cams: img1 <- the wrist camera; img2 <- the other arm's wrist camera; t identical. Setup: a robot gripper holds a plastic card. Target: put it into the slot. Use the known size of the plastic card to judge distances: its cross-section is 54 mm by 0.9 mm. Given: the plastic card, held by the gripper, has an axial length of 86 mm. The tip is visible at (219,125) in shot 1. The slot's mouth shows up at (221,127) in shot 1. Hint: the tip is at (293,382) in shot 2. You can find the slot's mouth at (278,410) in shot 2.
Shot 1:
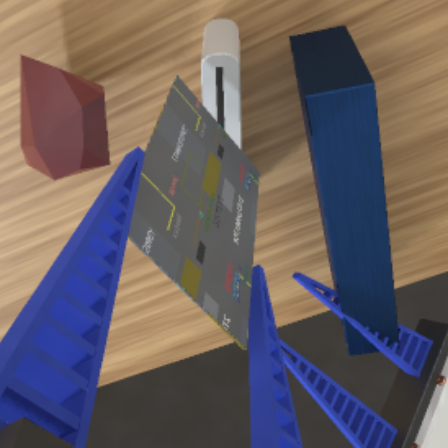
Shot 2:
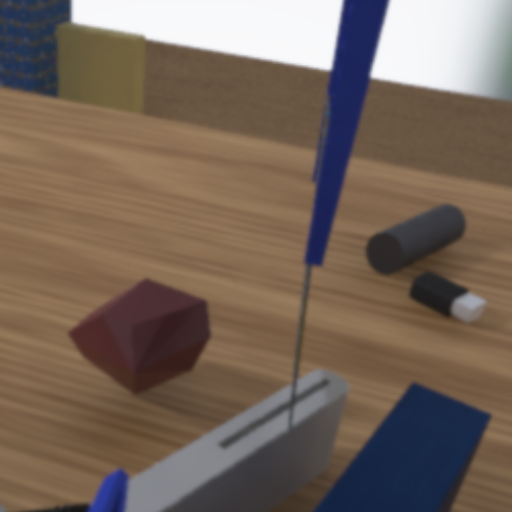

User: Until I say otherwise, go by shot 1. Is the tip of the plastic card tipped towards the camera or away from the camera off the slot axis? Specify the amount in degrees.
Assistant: 1 deg away

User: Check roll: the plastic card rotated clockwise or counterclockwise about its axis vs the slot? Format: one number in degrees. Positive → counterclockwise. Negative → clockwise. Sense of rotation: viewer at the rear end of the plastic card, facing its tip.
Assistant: 36

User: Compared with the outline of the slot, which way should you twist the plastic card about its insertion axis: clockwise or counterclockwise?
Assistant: Twist it clockwise.

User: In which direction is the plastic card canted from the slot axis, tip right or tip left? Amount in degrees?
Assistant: 6 deg right

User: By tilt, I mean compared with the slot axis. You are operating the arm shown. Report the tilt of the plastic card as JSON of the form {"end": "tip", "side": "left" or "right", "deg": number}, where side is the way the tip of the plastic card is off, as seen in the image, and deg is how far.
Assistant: {"end": "tip", "side": "right", "deg": 6}

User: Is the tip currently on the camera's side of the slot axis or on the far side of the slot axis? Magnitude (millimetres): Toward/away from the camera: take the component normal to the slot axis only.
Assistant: 6.3 mm to the camera's side

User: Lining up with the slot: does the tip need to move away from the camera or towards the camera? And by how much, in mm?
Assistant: 6.3 mm away

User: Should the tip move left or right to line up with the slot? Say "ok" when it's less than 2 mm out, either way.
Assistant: ok

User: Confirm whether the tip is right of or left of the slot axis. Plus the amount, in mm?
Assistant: 0.7 mm left
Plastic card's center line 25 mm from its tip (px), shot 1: (212,161)
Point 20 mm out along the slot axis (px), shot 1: (220,155)
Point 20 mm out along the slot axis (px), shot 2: (288,362)
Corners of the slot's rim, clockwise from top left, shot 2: (217,443), (325,378), (331,381), (224,448)
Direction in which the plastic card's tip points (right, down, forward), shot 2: [-0.03, 0.84, 0.54]
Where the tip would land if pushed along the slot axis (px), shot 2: (289,403)
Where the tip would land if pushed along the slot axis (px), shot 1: (219,114)
